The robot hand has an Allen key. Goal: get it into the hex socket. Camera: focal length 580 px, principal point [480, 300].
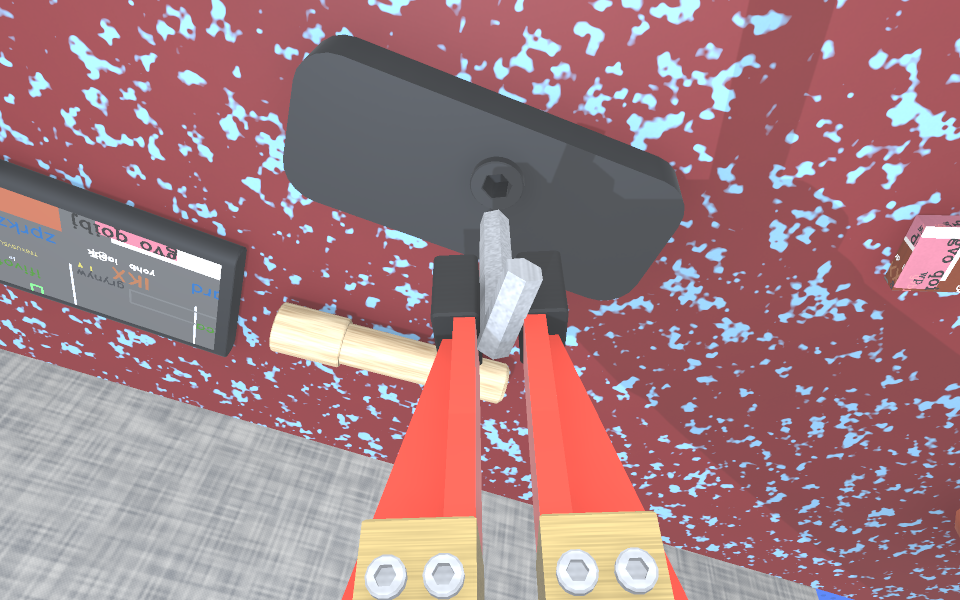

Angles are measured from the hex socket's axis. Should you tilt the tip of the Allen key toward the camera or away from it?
toward
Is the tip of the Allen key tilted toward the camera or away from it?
away
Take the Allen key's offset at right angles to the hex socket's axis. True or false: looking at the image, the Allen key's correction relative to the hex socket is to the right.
False
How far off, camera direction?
0.8 mm too close to the camera.
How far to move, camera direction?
0.8 mm away from the camera.
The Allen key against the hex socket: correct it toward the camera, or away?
away
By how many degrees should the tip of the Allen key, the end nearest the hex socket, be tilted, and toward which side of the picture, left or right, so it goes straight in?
6.1° to the right
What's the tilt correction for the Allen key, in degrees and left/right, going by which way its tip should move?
6.1° right
